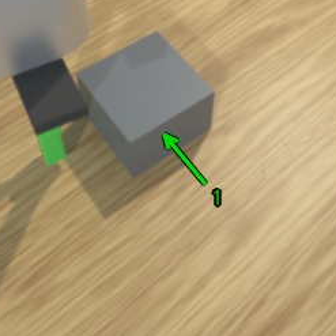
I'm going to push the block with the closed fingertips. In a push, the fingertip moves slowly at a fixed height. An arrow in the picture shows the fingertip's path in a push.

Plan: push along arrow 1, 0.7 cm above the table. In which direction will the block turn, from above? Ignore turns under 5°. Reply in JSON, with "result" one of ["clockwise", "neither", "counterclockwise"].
{"result": "neither"}
